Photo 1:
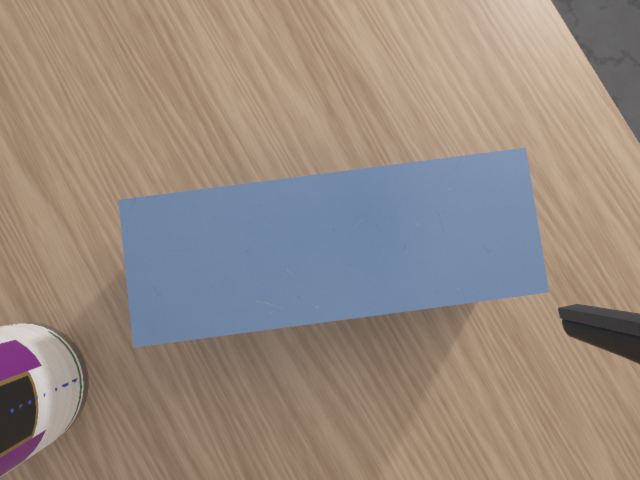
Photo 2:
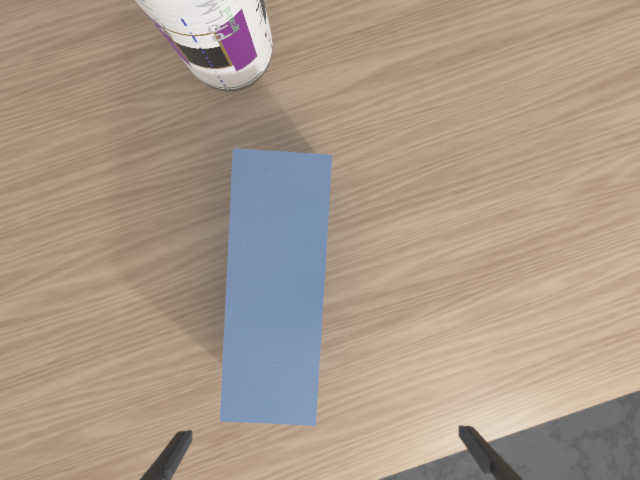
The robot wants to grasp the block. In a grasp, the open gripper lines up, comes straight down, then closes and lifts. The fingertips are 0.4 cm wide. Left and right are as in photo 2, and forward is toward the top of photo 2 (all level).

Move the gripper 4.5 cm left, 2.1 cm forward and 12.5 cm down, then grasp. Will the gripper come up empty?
No

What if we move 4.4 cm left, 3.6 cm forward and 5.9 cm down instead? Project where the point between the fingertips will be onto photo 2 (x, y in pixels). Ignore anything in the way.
(241, 306)

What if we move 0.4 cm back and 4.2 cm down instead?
(323, 392)
